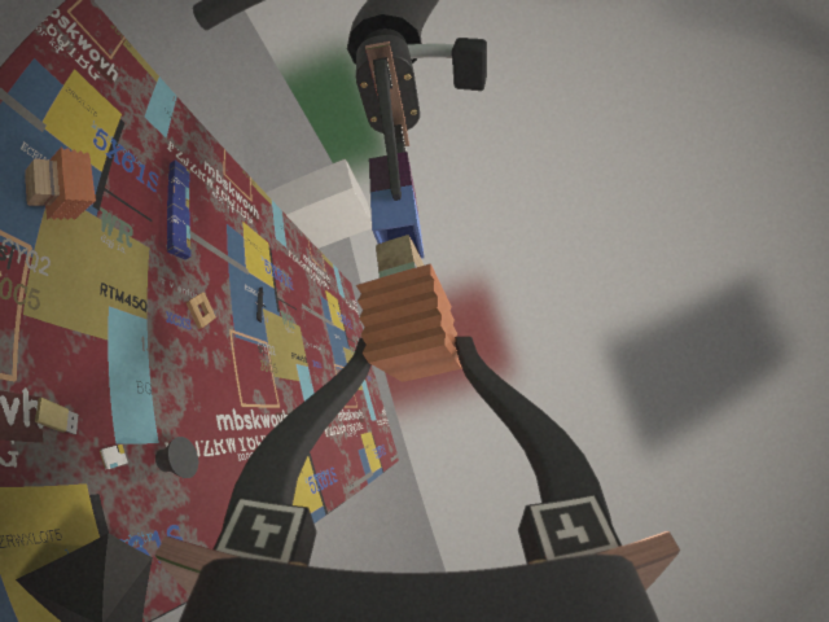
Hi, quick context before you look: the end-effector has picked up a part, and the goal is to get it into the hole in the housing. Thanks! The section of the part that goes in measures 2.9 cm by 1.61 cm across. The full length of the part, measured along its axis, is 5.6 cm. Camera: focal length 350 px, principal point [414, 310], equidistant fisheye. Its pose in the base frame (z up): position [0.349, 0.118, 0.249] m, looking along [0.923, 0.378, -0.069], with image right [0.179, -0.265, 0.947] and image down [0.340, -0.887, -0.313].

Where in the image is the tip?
[401, 254]

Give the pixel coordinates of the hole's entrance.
[400, 245]

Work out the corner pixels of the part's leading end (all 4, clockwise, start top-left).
[376, 244], [408, 234], [423, 263], [395, 271]

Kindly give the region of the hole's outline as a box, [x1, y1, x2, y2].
[378, 226, 419, 261]

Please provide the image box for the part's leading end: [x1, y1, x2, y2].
[376, 234, 423, 271]

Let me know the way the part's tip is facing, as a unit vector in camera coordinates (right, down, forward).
[-0.16, -0.90, 0.40]

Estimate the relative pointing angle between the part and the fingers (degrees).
47

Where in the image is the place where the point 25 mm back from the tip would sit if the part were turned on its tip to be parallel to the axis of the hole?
[406, 302]

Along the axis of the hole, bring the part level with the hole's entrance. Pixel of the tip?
[399, 236]

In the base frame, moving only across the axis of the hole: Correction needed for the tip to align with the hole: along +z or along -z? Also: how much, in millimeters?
1 mm -z

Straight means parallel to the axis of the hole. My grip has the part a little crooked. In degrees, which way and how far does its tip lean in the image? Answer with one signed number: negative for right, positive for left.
3°

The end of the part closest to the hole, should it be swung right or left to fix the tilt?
It should be swung right.

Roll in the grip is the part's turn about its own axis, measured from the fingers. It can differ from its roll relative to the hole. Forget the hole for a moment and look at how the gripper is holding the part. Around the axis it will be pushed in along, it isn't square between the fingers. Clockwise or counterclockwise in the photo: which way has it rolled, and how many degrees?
counterclockwise, 15 degrees

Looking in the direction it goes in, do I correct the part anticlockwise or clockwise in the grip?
clockwise

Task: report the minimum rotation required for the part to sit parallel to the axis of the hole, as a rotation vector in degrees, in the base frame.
[4, 0, 2]

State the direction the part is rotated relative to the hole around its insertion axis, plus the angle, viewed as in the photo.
counterclockwise, 8°

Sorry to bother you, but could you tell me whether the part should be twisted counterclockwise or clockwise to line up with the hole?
Clockwise

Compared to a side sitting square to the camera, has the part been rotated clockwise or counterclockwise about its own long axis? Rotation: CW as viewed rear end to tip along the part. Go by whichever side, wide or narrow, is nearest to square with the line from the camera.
counterclockwise

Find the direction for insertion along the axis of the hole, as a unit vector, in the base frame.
[0.00, 0.99, 0.17]

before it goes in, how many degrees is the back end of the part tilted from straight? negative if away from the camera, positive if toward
+3°

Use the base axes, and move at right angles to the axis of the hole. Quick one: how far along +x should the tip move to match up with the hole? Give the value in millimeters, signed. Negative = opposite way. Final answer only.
8

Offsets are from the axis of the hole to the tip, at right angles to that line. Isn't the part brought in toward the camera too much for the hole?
Yes

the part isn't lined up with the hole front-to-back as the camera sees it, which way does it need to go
back, away from the camera

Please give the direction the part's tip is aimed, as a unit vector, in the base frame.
[0.04, 0.99, 0.10]

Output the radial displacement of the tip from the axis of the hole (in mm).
8

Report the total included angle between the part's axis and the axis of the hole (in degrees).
4
